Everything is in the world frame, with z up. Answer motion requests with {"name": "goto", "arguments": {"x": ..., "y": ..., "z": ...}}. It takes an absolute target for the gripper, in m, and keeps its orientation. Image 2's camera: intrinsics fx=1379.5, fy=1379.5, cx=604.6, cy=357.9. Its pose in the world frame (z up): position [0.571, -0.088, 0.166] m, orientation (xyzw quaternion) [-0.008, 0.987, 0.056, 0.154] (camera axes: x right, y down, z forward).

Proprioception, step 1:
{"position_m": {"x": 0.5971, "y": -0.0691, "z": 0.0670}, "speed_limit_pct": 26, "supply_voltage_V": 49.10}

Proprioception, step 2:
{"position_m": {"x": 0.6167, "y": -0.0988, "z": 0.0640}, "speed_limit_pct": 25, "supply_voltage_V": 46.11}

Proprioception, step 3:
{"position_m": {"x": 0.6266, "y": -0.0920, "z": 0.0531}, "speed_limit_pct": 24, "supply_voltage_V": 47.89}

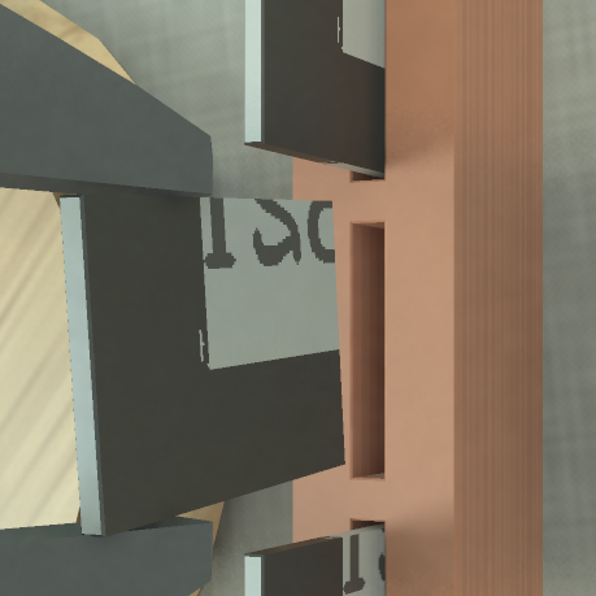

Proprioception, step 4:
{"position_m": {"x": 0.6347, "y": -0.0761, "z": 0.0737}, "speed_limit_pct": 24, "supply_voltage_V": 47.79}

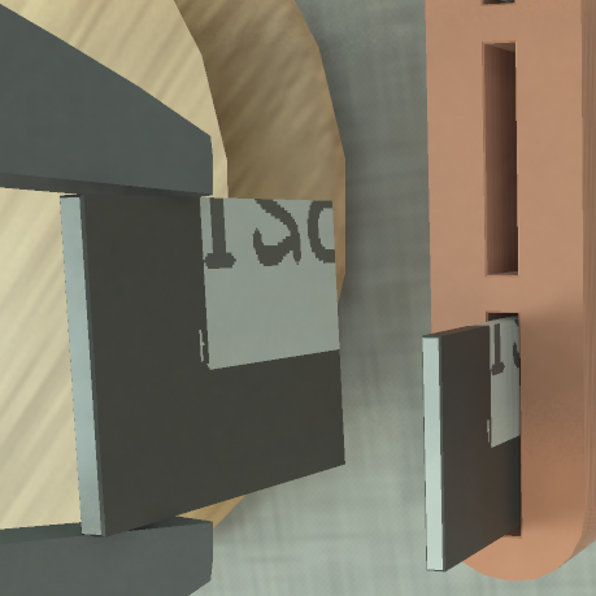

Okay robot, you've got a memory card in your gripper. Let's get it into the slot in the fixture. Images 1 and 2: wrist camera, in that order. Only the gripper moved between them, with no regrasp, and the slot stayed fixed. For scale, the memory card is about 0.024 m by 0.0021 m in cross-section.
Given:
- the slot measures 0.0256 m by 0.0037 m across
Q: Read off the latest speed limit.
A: 24%
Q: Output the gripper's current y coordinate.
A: -0.0761
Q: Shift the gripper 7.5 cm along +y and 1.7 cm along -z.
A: {"name": "goto", "arguments": {"x": 0.6347, "y": -0.0011, "z": 0.0567}}
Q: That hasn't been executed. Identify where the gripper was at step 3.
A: {"x": 0.6266, "y": -0.0920, "z": 0.0531}
